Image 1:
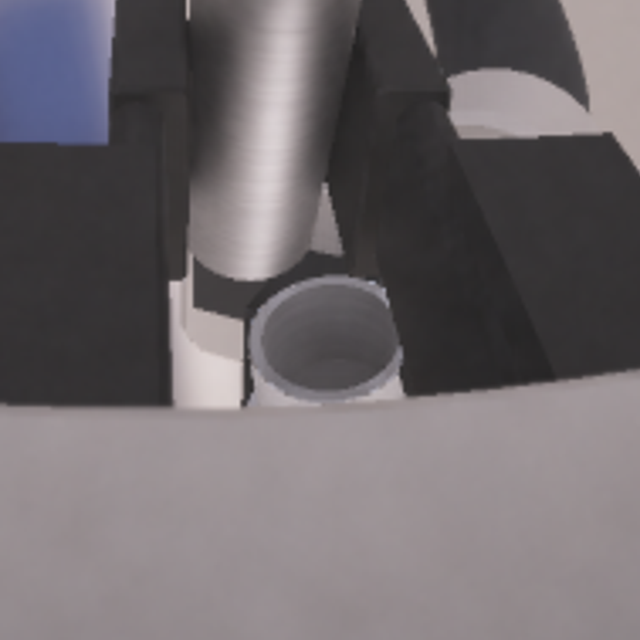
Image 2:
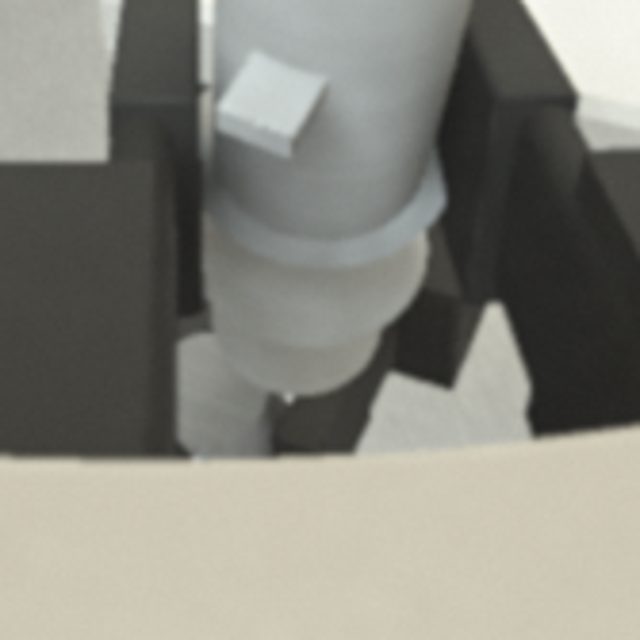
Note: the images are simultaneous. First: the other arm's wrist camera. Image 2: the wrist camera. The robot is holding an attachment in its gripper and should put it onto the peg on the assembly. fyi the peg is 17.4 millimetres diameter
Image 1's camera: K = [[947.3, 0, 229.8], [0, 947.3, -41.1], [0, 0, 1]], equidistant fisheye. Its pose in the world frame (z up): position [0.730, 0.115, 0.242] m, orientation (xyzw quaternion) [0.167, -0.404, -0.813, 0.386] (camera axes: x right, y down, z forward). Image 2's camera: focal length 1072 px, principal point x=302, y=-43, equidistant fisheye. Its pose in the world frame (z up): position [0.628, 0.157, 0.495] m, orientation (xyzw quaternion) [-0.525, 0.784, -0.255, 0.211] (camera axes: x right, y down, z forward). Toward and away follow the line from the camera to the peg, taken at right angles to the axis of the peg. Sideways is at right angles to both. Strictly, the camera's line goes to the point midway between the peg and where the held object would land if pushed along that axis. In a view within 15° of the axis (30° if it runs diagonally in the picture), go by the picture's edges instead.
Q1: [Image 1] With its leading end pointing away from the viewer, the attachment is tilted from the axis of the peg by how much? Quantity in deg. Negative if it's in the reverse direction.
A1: 8.0
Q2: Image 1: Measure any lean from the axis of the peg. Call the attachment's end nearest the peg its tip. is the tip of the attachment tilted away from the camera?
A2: yes
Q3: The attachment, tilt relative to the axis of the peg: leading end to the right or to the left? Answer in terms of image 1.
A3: Left
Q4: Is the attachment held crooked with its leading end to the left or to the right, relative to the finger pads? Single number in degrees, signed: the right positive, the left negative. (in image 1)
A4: 0.0
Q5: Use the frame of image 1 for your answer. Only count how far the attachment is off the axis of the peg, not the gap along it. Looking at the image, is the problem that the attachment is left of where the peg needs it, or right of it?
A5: It's right of it.
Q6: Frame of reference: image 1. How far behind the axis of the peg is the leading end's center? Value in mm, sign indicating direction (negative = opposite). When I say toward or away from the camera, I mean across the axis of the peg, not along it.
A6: -8
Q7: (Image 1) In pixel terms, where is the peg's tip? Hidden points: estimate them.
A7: x=247, y=224
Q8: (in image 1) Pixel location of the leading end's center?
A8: x=330, y=335
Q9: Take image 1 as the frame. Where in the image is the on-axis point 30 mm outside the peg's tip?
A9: x=233, y=332
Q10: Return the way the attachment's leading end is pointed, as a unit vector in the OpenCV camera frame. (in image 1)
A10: [-0.12, -0.87, -0.48]
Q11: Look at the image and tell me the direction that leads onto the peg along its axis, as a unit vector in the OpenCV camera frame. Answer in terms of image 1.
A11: [0.06, -0.78, -0.63]
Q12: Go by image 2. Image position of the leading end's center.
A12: x=296, y=319
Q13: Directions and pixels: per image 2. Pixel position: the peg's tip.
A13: x=208, y=387
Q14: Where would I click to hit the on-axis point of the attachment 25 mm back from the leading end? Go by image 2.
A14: x=309, y=224
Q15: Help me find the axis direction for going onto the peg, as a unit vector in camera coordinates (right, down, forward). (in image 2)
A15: [0.16, 0.63, 0.76]
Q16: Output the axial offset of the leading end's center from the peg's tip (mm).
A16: 12 mm
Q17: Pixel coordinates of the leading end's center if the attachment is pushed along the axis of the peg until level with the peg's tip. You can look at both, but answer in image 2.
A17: x=309, y=347
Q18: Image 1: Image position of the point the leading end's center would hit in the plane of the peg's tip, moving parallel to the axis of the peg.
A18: x=343, y=292
